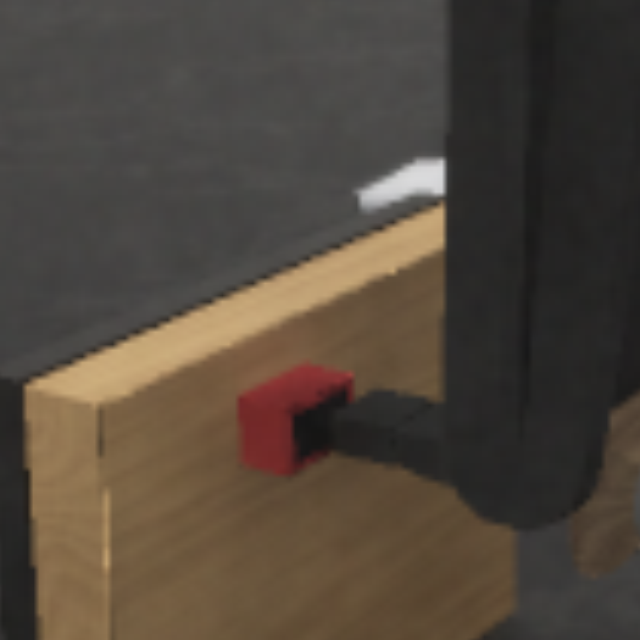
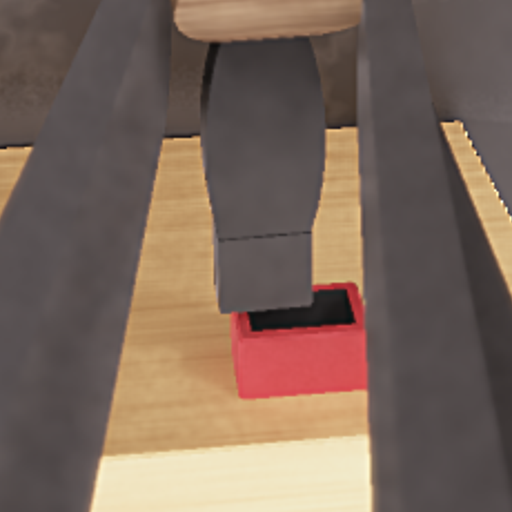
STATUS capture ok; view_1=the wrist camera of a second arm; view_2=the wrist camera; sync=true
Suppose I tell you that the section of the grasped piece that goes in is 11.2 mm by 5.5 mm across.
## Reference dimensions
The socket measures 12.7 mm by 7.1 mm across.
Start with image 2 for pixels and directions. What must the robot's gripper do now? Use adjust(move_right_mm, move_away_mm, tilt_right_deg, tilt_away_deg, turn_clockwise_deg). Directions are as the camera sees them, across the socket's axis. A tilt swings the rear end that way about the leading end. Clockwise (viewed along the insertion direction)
adjust(4.5, 0.4, 0, 2, 2)

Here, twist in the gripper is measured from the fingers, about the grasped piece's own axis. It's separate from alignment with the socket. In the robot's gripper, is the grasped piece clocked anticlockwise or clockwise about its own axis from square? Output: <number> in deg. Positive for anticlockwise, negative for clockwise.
11
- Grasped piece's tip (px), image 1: [353, 419]
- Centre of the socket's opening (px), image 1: [322, 425]
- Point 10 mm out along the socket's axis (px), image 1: [382, 440]
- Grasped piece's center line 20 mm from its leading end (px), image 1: [477, 446]
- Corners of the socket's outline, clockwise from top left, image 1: [293, 415], [348, 386], [349, 434], [294, 464]
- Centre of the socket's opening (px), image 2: [299, 309]
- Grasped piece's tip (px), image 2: [262, 296]
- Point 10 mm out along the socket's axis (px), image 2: [300, 236]
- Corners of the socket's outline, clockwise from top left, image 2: [244, 295], [346, 287], [357, 324], [250, 332]
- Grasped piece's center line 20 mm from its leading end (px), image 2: [262, 149]
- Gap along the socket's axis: 2.1 mm
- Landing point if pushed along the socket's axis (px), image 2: [262, 310]
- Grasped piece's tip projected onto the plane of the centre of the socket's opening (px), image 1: [341, 416]

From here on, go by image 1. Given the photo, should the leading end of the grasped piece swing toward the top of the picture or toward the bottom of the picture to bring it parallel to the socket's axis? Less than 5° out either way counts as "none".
none

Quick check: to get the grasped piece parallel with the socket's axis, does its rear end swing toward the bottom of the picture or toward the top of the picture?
Down

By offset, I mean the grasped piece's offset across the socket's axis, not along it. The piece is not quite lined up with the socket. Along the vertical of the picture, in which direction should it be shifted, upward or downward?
Downward
